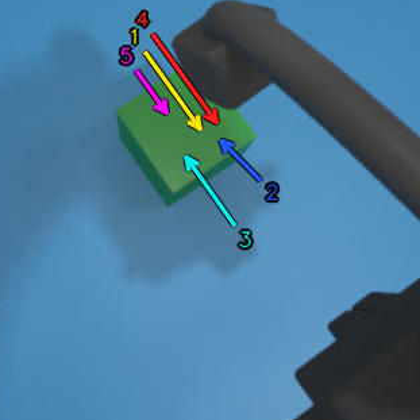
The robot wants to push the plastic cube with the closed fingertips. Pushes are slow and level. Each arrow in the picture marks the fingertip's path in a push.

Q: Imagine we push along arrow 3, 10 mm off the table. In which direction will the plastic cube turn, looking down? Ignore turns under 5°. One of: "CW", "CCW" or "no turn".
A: no turn
